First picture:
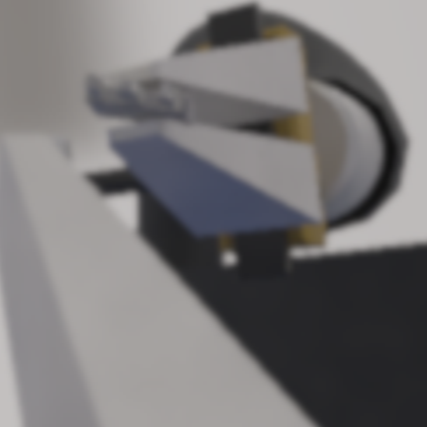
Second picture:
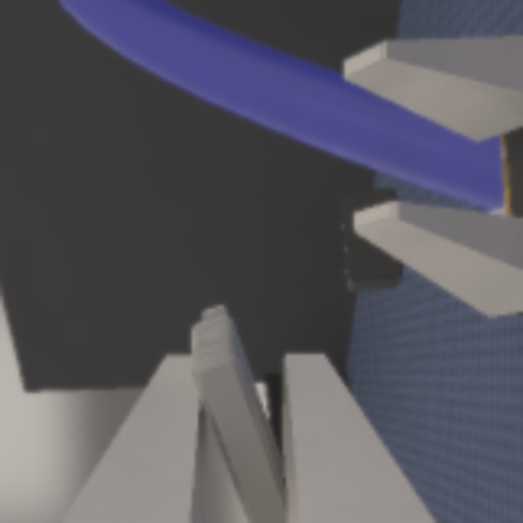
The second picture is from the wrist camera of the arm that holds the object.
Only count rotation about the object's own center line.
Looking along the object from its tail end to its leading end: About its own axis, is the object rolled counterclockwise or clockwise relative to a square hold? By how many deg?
counterclockwise, 18.1°
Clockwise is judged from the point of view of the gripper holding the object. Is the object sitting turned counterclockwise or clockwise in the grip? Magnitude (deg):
counterclockwise, 18.1°
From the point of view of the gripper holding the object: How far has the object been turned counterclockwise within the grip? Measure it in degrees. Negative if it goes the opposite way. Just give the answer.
18.1
